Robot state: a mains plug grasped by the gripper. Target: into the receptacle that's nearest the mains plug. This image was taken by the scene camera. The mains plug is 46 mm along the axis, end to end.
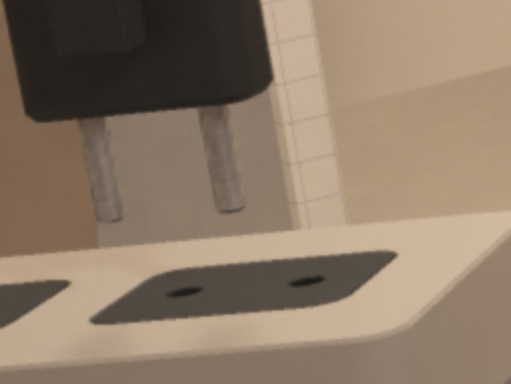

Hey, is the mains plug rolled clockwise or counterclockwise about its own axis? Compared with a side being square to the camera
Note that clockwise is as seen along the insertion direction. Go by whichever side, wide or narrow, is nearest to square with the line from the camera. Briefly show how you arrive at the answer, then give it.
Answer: Across its bottom, its midline runs from (98,221) to (245,209)
Square to the camera, that would run from (90,230) to (251,201)
So it's rolled about 27° clockwise
Final answer: clockwise
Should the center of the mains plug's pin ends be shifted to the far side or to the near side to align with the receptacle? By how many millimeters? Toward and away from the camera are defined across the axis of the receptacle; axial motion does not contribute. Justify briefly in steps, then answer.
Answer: Bottom at (171,215), receptacle at (245,286)
Gap along the axis ≈ 12.5 mm
Pushed straight in, it lands at (186,300)
Its miss has a component of 2.7 px to the near side
Scale that way ≈ 1.47 px/mm
Offset = 2.7 / 1.47 = 1.8 mm
Final answer: 1.8 mm to the far side
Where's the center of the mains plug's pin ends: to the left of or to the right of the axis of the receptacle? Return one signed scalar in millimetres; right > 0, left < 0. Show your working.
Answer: Bottom at (171,215), receptacle at (245,286)
Gap along the axis ≈ 12.5 mm
Pushed straight in, it lands at (186,300)
Its miss has a component of 59.8 px left
Scale that way ≈ 6.98 px/mm
Offset = 59.8 / 6.98 = 8.6 mm
Final answer: -8.6
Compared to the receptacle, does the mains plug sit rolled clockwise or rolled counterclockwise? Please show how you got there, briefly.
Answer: Across its bottom, its midline runs from (98,221) to (245,209)
Matched to the receptacle, that would run from (97,223) to (246,208)
So it's rolled about 3° clockwise
Final answer: clockwise
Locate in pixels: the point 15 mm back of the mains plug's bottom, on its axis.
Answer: (151,112)
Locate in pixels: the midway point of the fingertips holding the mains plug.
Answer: (139,27)
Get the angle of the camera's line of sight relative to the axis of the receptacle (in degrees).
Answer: 78
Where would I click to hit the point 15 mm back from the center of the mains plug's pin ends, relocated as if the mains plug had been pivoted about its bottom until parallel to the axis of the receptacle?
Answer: (152,112)
